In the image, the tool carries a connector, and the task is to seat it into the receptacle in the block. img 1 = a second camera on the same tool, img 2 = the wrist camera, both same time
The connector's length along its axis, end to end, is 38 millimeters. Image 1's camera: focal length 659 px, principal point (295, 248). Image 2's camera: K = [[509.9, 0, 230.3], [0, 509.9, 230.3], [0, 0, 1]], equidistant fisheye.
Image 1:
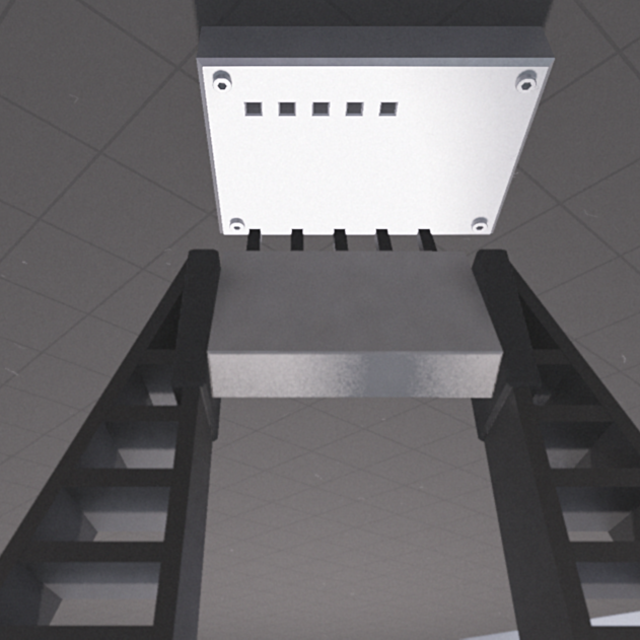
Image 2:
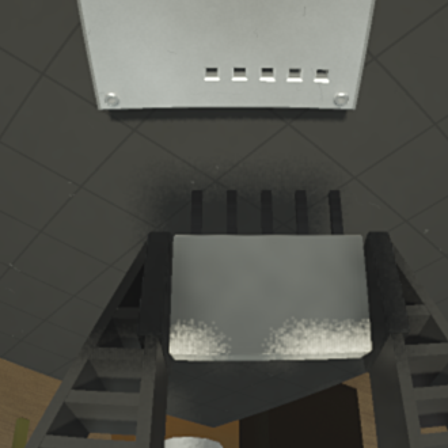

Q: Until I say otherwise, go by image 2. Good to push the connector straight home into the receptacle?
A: Not yet. Tilt the connector's rear end 17 degrees toward the camera, pivoting on its leading end. Shift the connector 0.003 m right and 0.004 m toward the camera. Then guide it straight in.
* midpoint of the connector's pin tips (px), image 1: (339, 233)
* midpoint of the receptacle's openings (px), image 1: (320, 109)
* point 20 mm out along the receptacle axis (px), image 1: (323, 168)
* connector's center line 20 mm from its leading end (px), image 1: (345, 298)
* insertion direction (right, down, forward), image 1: [0.00, -0.77, 0.63]
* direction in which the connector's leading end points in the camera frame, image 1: [0.00, -0.55, 0.83]
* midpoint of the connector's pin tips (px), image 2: (266, 192)
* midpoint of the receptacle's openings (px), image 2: (267, 74)
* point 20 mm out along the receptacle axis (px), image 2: (271, 115)
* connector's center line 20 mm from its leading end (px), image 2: (268, 274)
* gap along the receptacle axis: 0.043 m
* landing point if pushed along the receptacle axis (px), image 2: (258, 87)
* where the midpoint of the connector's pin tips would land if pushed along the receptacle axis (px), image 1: (331, 92)
